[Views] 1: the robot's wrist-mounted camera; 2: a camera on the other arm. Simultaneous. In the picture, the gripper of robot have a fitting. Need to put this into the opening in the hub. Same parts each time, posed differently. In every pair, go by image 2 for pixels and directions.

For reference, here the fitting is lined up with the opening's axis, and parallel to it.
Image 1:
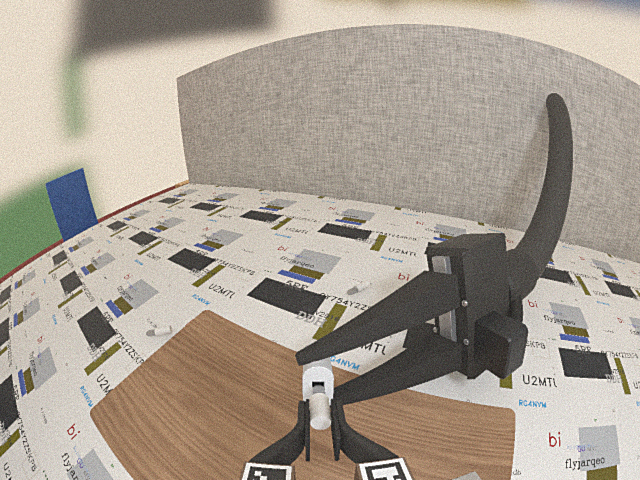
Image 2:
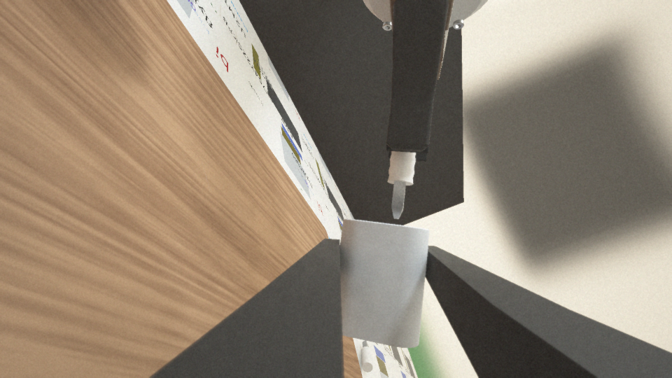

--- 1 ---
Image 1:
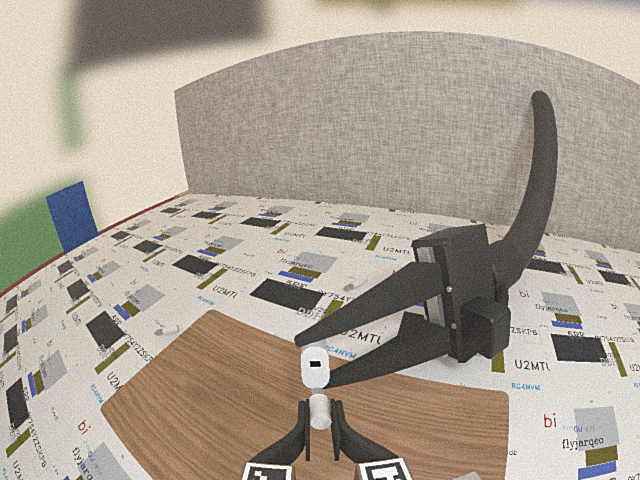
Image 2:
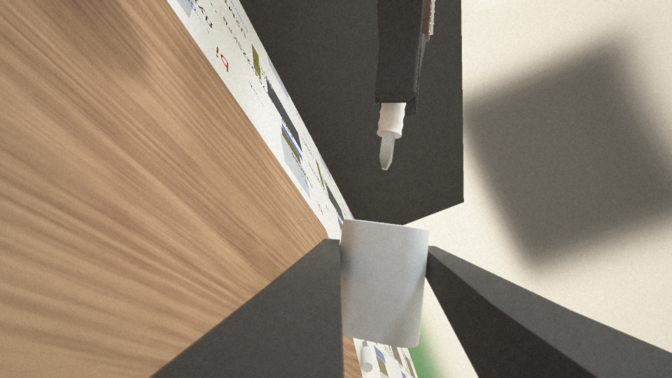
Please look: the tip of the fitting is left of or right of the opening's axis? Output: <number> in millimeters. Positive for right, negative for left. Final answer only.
-7

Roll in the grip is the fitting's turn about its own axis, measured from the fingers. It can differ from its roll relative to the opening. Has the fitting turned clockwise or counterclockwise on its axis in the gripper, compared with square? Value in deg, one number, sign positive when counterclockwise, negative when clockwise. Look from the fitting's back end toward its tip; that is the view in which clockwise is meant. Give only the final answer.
0
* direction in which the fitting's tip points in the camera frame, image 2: [-0.15, 0.98, -0.10]

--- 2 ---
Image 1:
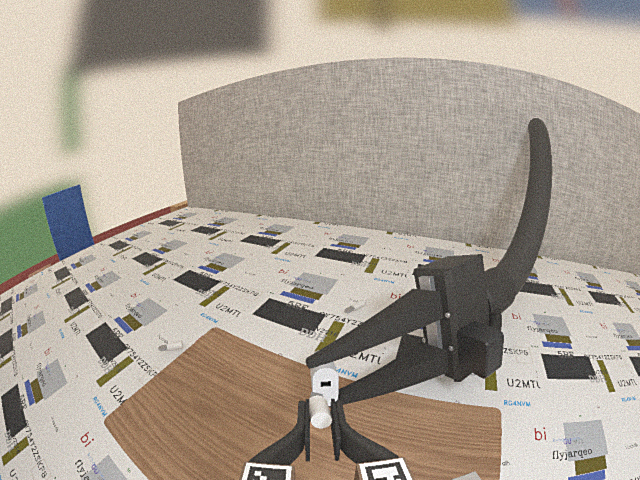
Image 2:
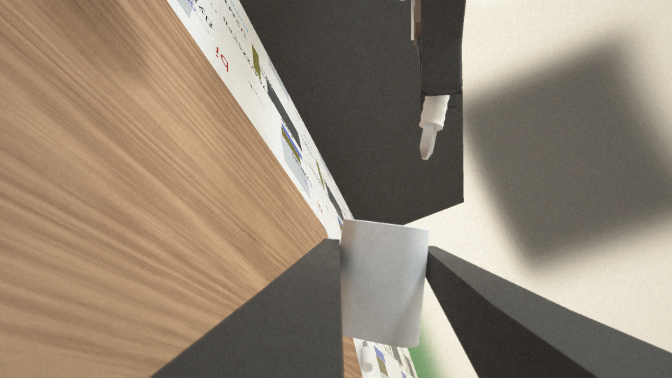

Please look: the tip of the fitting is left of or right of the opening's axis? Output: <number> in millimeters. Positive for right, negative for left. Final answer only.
8

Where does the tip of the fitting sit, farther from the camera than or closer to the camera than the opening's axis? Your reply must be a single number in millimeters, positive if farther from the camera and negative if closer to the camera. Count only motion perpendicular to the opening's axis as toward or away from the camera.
9

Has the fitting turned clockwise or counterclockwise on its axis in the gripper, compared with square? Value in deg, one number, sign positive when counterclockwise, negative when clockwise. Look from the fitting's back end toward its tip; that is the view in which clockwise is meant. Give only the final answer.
-13
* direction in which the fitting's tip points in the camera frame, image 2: [-0.22, 0.97, -0.07]

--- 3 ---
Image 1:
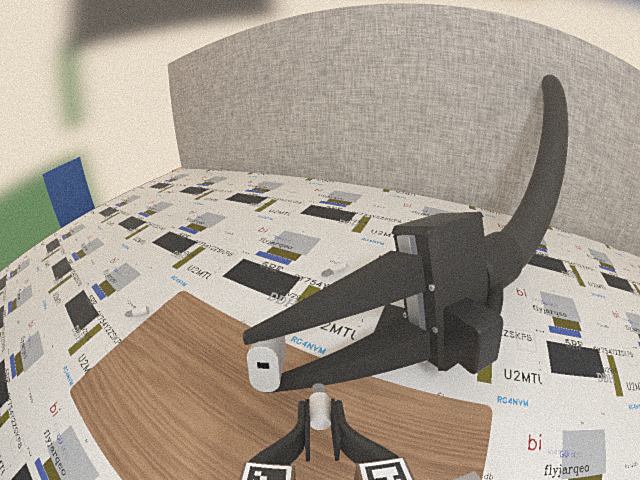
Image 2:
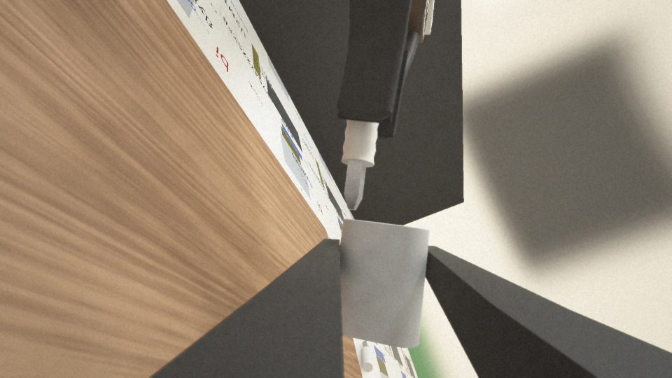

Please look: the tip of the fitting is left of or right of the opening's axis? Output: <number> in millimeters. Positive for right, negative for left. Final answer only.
-15

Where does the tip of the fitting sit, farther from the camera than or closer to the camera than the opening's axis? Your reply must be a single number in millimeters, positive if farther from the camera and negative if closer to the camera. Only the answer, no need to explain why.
-31

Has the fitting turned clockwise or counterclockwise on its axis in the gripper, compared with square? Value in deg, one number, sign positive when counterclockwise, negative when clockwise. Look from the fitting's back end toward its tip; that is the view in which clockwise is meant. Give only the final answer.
-1
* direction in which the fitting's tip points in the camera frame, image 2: [-0.13, 0.98, -0.13]
